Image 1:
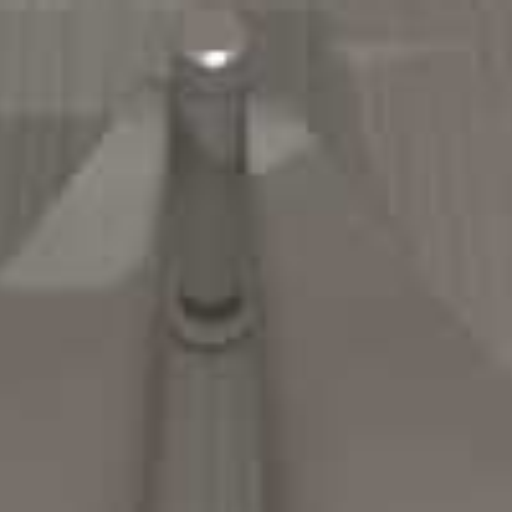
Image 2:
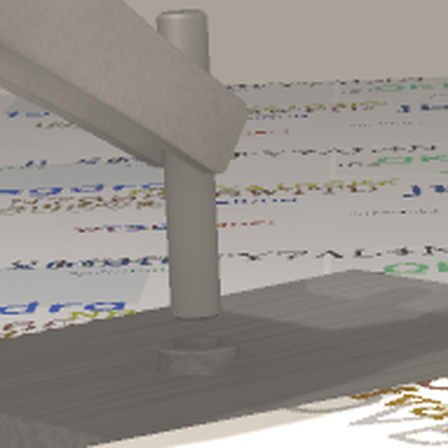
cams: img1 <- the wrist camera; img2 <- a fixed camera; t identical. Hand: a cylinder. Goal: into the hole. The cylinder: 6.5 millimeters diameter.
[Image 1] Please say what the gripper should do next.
It's lined up and straight, so push it straight in.
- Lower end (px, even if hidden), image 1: [209, 279]
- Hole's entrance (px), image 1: [211, 296]
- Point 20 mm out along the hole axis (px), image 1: [211, 186]
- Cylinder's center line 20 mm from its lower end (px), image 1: [210, 166]
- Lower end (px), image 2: [196, 317]
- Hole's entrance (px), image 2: [198, 343]
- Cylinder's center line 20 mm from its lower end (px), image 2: [188, 163]
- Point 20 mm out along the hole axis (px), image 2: [190, 189]
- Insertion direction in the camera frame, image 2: [0.05, 0.99, 0.10]
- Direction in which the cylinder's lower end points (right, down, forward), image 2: [0.05, 0.99, 0.10]
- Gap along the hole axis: 3 mm
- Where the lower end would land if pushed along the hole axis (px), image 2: [197, 342]
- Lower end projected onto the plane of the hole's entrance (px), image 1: [209, 296]
